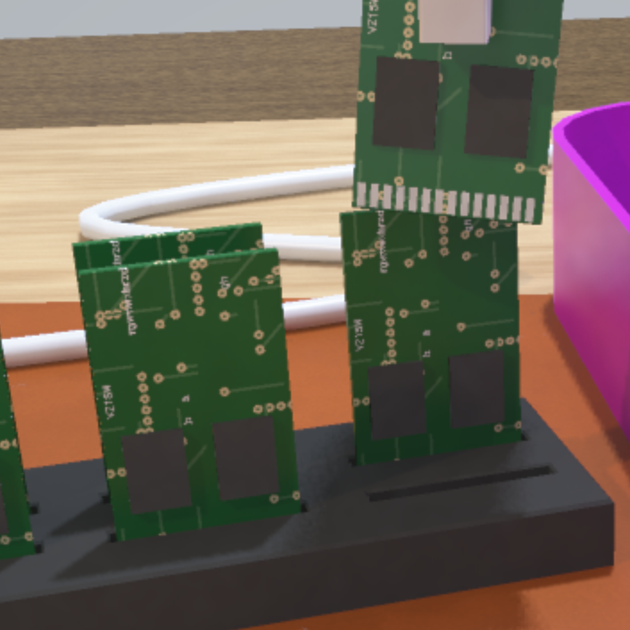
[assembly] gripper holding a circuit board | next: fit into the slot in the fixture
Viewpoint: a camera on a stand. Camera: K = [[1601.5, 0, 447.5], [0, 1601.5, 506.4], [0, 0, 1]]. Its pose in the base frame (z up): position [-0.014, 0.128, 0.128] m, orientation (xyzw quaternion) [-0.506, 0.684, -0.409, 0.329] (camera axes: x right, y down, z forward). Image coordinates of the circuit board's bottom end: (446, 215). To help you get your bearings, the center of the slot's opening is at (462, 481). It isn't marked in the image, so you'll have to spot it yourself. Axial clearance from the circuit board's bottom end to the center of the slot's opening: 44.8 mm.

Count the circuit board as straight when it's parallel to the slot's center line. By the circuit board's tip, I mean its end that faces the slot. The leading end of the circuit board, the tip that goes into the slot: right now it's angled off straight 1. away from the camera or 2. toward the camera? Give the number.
2

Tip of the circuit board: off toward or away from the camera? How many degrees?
Toward, 4.8°

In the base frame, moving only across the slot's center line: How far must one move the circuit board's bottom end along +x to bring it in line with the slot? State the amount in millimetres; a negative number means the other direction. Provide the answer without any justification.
-2

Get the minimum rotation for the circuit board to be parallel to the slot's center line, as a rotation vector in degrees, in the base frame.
[-7, -3, 0]

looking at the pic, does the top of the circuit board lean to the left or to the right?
right

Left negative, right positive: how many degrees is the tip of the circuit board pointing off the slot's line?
-6.4°

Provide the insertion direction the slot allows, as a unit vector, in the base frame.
[0.00, 0.00, -1.00]

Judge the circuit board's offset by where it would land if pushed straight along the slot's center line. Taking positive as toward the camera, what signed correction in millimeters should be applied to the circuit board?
+2 mm

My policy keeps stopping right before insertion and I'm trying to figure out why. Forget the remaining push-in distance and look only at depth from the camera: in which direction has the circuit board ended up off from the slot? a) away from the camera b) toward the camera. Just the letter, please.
a

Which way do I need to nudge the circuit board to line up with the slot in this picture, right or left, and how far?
Right, 1 mm

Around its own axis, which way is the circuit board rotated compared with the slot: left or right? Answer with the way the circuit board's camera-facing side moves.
Left

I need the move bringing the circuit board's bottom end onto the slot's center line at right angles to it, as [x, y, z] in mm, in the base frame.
[-1.8, -0.4, 0.0]
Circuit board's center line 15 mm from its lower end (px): (454, 116)
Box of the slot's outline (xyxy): [367, 463, 555, 500]
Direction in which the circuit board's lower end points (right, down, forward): [-0.07, 0.93, 0.37]
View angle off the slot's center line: 64.2°
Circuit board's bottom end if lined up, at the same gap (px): (452, 218)
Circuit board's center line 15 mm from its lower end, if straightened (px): (443, 118)
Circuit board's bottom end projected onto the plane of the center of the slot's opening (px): (456, 477)
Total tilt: 8.0°
